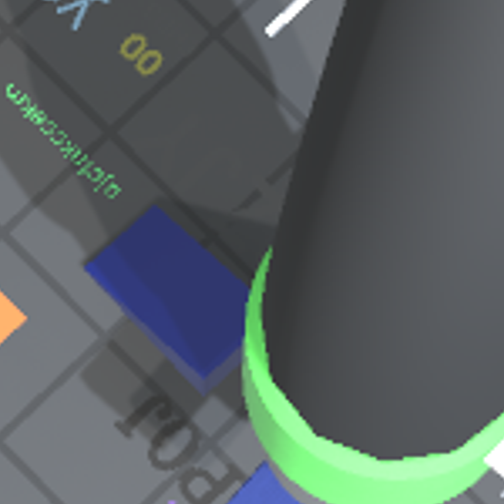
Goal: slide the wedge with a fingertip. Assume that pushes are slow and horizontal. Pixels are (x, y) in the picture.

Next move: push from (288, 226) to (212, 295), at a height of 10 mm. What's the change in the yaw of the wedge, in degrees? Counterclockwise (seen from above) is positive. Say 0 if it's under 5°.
0
